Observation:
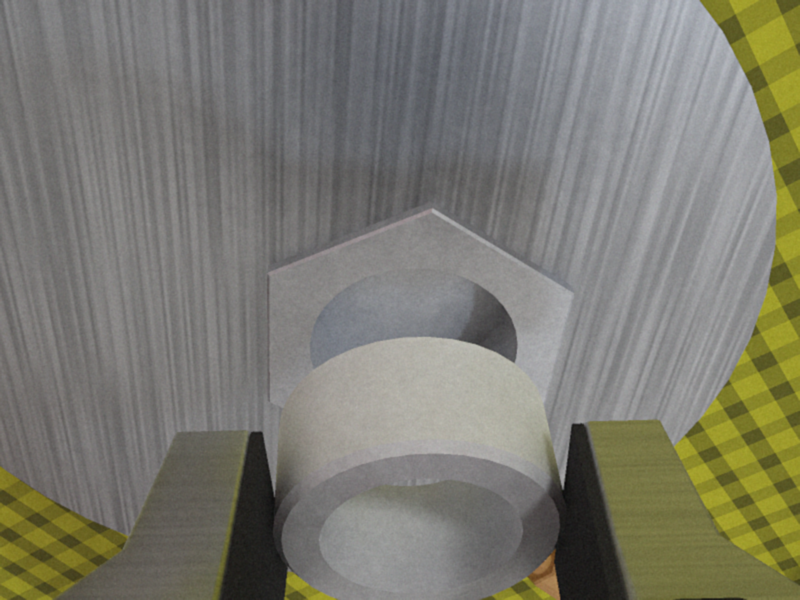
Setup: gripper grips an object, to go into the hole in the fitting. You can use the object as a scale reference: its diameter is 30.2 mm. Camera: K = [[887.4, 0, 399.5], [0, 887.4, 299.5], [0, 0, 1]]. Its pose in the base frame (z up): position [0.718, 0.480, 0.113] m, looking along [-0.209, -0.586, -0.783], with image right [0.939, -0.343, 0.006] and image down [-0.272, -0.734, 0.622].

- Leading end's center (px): [412, 431]
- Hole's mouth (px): [413, 351]
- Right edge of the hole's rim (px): [517, 349]
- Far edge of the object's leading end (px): [414, 508]
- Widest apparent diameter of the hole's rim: 207 px
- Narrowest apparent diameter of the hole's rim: 155 px
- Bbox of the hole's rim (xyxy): [310, 268, 517, 423]
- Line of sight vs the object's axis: 51°
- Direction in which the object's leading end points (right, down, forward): [-0.05, -0.67, 0.74]
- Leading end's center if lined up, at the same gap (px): [418, 532]
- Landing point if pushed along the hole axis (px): [408, 255]
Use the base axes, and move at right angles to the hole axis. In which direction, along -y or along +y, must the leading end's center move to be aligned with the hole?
-y
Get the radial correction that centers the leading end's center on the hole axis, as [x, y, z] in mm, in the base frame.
[-5.5, -17.8, 0.0]
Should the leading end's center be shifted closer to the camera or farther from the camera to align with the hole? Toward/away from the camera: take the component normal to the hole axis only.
Farther
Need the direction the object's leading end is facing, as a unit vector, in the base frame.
[-0.02, 0.08, -1.00]
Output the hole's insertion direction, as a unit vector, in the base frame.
[0.00, 0.00, -1.00]
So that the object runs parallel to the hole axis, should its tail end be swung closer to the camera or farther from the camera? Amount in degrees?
Closer, 4°
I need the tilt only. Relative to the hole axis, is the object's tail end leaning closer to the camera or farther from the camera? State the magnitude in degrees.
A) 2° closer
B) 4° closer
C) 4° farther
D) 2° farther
C
